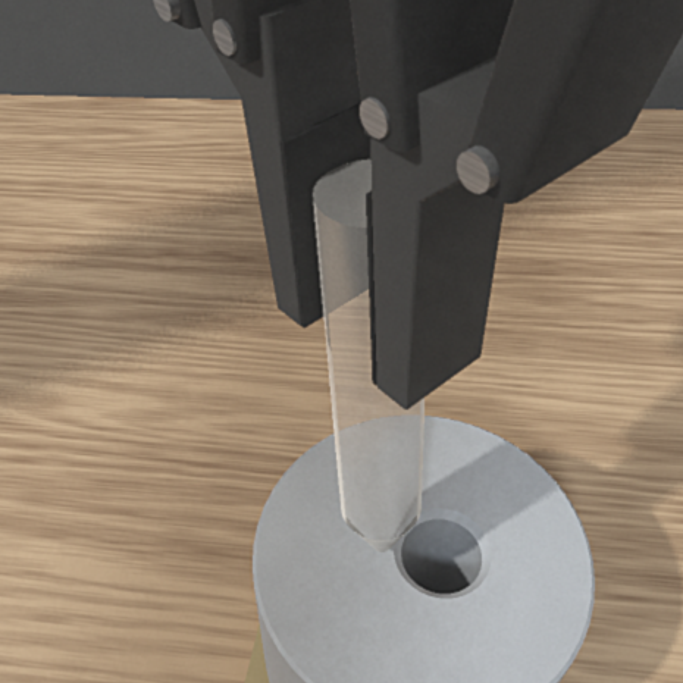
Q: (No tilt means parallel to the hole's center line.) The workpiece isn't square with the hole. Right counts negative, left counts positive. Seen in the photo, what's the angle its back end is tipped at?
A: 4.6°

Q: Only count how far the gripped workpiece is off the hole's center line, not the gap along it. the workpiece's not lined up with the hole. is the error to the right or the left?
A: to the left

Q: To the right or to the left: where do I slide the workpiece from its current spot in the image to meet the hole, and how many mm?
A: To the right, 14 mm

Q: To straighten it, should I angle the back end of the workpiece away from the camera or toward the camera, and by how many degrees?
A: Toward the camera, 3.4 degrees

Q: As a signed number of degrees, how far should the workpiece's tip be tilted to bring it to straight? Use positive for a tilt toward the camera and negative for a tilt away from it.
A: -3.4°

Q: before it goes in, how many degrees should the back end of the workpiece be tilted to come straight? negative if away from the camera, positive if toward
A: +3.4°

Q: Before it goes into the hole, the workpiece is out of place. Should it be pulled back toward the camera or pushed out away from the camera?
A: Pushed out

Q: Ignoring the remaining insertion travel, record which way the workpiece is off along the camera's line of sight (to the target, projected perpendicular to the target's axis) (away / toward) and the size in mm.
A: Toward, 4 mm
